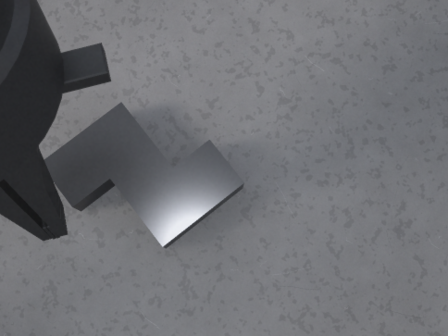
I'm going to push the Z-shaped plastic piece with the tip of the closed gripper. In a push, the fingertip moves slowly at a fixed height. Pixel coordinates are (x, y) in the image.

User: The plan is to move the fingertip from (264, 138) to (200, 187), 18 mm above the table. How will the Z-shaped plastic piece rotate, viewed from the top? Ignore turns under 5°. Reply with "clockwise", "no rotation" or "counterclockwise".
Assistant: clockwise
